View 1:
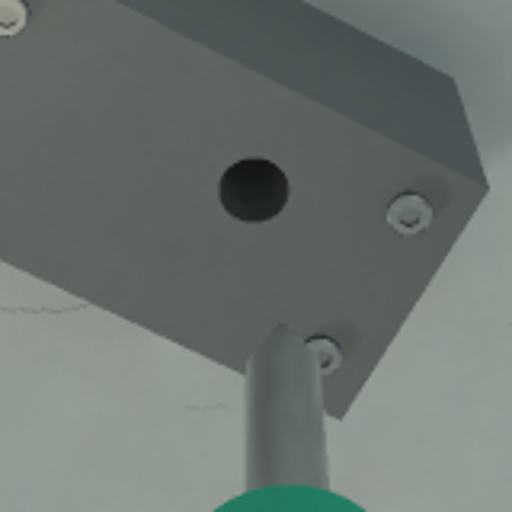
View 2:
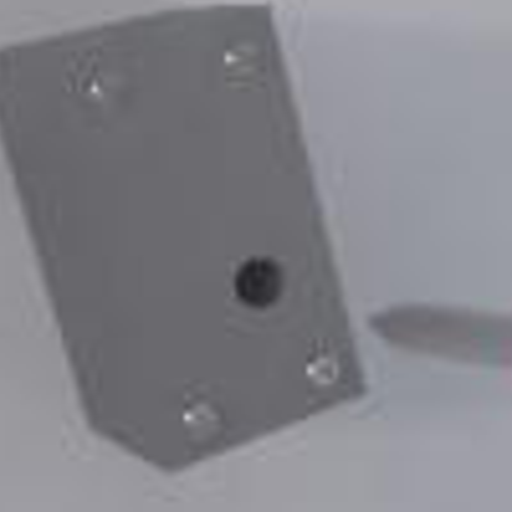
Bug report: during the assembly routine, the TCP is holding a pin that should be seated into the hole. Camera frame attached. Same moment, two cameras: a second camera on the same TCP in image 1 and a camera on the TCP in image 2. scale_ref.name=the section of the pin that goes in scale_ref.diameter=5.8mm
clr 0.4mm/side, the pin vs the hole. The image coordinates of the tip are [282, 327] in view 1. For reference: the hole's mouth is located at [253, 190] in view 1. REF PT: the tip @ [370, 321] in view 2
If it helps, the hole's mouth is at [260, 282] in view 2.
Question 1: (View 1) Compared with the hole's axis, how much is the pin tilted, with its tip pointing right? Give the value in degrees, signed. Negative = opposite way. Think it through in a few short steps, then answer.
Tip at [282, 327]
20 mm back along its center line: [285, 438]
If it were straight, that would be at [291, 456]
The difference has a component of 5.4 px left
At about 13.96 px/mm, that's 5.4 / 13.96 = 0.4 mm
Its back end leans asin(0.4 / 20) = 1° that way, so its tip points right
So: 1
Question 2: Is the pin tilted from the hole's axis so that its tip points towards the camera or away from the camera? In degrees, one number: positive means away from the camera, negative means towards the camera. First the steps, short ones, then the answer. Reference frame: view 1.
If it were straight, the pin would be seen about 28° from end-on
It's seen about 23° from end-on
Its back end leans 28 - 23 = 5° towards the camera, so its tip points away from the camera
So: 5
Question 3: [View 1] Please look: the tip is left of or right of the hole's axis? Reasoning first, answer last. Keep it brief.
Tip at [282, 327], hole at [253, 190]
Gap along the axis ≈ 27.7 mm
Pushed straight in, it lands at [271, 190]
Its miss has a component of 17.8 px right
Scale that way ≈ 10.75 px/mm
Offset = 17.8 / 10.75 = 1.7 mm
So: right
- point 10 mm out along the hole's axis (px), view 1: [256, 235]
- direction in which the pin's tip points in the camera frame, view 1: [0.03, -0.32, 0.95]
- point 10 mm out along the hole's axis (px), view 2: [294, 292]
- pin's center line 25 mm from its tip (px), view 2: [492, 339]
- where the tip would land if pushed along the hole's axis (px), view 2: [268, 291]
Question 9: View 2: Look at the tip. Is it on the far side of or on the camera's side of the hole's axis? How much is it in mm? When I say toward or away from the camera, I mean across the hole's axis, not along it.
far side, 1.5 mm
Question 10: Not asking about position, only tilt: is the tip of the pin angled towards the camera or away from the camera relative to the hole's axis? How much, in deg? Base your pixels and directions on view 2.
towards, 1 degree
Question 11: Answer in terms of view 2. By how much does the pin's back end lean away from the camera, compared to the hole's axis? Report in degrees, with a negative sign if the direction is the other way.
1
